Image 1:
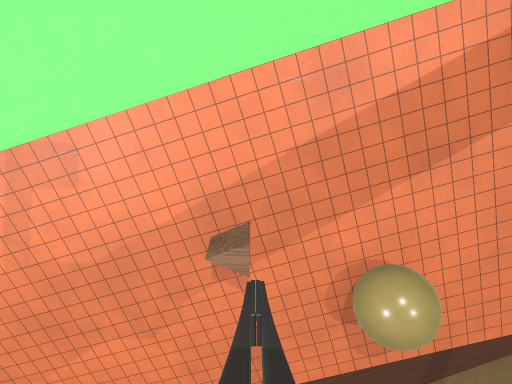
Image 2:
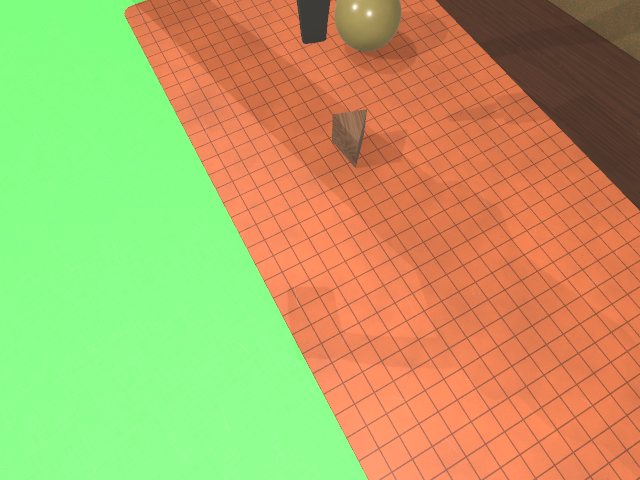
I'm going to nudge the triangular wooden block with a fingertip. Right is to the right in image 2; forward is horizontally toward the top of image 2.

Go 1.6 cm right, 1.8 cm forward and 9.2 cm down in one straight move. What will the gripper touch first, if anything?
Nothing
